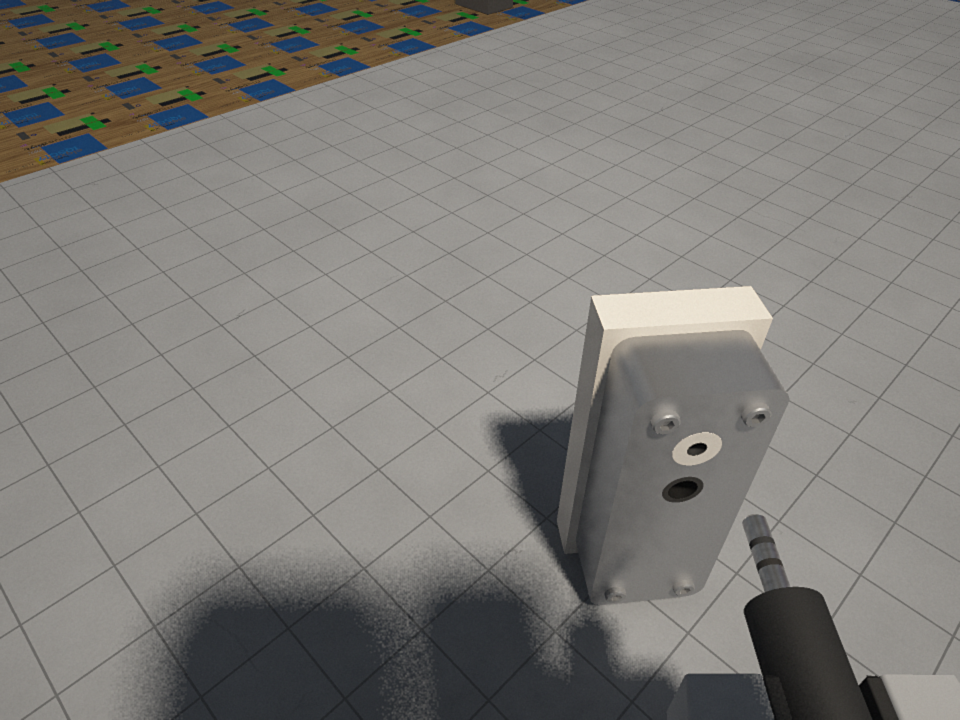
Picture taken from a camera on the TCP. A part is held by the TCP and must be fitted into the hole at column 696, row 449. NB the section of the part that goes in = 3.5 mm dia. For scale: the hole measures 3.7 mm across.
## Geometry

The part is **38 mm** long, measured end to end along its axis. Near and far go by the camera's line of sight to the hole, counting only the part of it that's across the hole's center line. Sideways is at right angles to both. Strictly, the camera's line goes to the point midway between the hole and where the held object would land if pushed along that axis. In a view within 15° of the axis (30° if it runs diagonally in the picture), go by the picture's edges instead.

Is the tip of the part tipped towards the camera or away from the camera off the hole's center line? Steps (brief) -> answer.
Tip at (753, 518)
20 mm back along its center line: (798, 650)
If it were straight, that would be at (816, 650)
The difference has a component of 3.4 px towards the camera
At about 2.92 px/mm, that's 3.4 / 2.92 = 1.2 mm
Its back end leans asin(1.2 / 20) = 3° that way, so its tip points away from the camera
So: away
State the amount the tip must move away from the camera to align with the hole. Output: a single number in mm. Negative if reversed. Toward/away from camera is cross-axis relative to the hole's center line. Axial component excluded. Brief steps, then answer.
Tip at (753, 518), hole at (696, 449)
Gap along the axis ≈ 20.2 mm
Pushed straight in, it lands at (705, 418)
Its miss has a component of 25.1 px towards the camera
Scale that way ≈ 3.42 px/mm
Offset = 25.1 / 3.42 = 7.3 mm
So: 7.3
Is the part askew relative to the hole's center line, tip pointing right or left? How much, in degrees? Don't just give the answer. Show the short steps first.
Tip at (753, 518)
20 mm back along its center line: (798, 650)
If it were straight, that would be at (816, 650)
The difference has a component of 16.1 px left
At about 8.1 px/mm, that's 16.1 / 8.1 = 2.0 mm
Its back end leans asin(2.0 / 20) = 6° that way, so its tip points right
So: 6° right
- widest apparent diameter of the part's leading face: 17 px
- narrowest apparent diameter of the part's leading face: 9 px
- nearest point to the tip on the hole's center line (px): (741, 547)
